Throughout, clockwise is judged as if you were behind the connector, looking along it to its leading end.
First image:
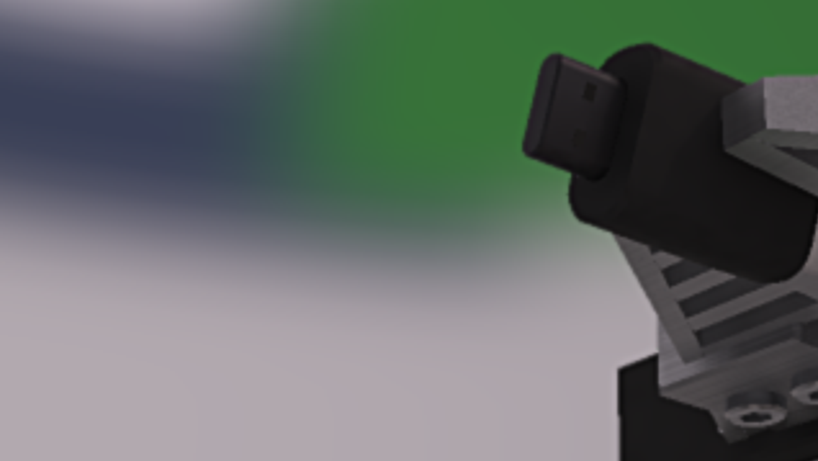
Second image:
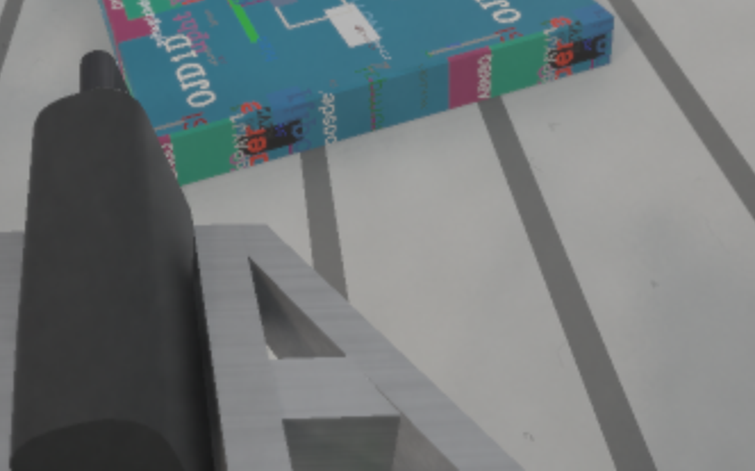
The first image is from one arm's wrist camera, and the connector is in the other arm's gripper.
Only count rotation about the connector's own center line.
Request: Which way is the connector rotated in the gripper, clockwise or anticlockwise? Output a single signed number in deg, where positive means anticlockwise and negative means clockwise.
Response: 19

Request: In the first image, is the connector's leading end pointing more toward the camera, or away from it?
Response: Toward
